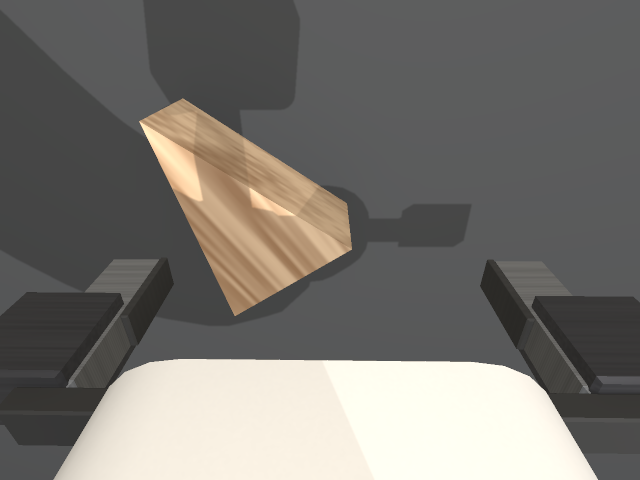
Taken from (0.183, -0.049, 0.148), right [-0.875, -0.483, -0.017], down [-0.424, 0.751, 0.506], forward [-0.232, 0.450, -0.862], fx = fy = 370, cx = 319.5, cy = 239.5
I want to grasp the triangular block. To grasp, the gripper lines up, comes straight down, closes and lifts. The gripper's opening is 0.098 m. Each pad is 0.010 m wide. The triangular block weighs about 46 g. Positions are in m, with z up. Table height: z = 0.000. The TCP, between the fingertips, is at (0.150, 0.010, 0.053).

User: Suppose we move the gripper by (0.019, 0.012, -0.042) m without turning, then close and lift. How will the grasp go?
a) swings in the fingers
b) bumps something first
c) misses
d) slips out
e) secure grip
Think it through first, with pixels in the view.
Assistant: Open fingertips: (155, 213) and (390, 214)
Their height above the table: 0.011 m
Way in: clear.
The fingers overlap it by 0.027 m from their tips.
Width at the pads: 0.053 m
Once gripped, the pads press on it about 5° from head-on.
Weight: about 46 g
Center of mass: (256, 214), 0.013 m horizontally from the middle of where it's gripped
The pads can hold that.
Answer: e

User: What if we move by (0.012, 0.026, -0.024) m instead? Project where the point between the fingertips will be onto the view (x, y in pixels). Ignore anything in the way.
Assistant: (266, 269)

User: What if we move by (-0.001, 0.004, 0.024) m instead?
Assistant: (322, 336)
